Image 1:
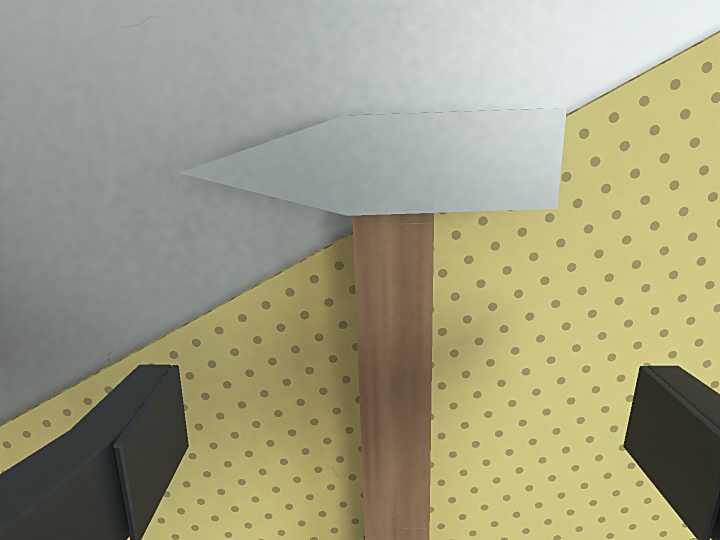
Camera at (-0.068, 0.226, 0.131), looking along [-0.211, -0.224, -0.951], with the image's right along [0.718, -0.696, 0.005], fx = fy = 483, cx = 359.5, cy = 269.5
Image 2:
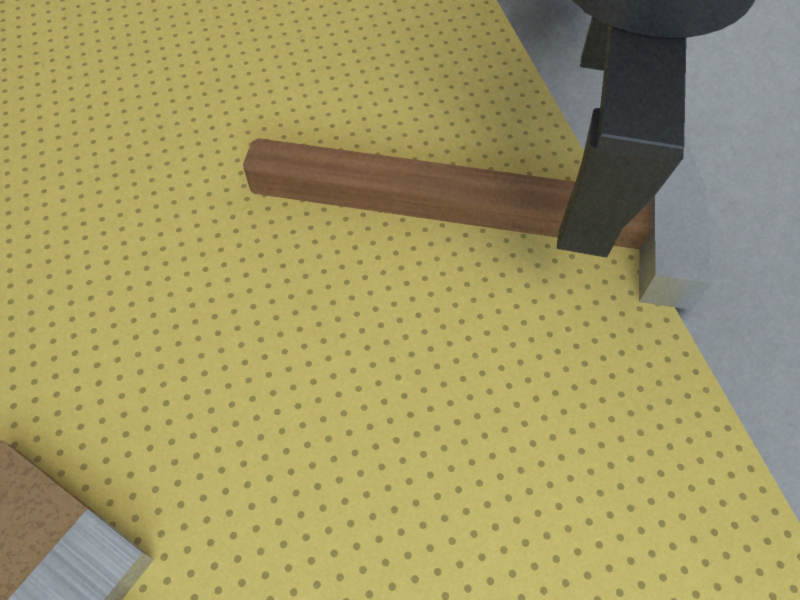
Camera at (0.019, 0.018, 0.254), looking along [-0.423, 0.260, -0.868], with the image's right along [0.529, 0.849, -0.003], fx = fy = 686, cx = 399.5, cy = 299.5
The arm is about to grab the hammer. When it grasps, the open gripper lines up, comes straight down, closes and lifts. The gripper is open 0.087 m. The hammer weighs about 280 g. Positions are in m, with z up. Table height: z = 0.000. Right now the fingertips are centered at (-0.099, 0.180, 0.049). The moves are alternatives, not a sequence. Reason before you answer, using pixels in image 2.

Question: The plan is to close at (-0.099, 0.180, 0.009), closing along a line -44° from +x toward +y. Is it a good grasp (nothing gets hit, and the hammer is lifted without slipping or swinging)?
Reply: Open fingertips: (561, 291) and (580, 137)
Their height above the table: 0.009 m
Way in: clear.
The fingers overlap it by 0.007 m from their tips.
Width at the pads: 0.019 m
Once gripped, the pads press on it head-on.
Weight: about 280 g
Center of mass: (643, 221), 0.031 m horizontally from the middle of where it's gripped
The pads can hold that.
Answer: Yes

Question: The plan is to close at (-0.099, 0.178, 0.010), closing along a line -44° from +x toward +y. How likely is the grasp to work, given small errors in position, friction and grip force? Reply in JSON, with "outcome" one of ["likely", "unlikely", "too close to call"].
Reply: Open fingertips: (557, 293) and (576, 138)
Their height above the table: 0.010 m
Way in: clear.
The fingers overlap it by 0.006 m from their tips.
Width at the pads: 0.019 m
Once gripped, the pads press on it head-on.
Weight: about 280 g
Center of mass: (643, 221), 0.032 m horizontally from the middle of where it's gripped
The pads can hold that.
Answer: {"outcome": "likely"}

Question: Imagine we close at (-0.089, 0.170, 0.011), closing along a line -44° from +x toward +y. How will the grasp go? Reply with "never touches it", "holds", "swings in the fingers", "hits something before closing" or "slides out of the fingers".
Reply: Open fingertips: (558, 319) and (578, 157)
Their height above the table: 0.011 m
Way in: clear.
The fingers overlap it by 0.006 m from their tips.
Width at the pads: 0.023 m
Once gripped, the pads press on it head-on.
Weight: about 280 g
Center of mass: (643, 221), 0.031 m horizontally from the middle of where it's gripped
The pads can hold that.
Answer: holds

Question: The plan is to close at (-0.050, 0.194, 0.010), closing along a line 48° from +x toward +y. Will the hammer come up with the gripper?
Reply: Open fingertips: (567, 257) and (779, 288)
Their height above the table: 0.010 m
Way in: clear.
The fingers overlap it by 0.012 m from their tips.
Width at the pads: 0.021 m
Once gripped, the pads press on it head-on.
Weight: about 280 g
Center of mass: (643, 221), 0.027 m horizontally from the middle of where it's gripped
The pads can hold that.
Answer: Yes
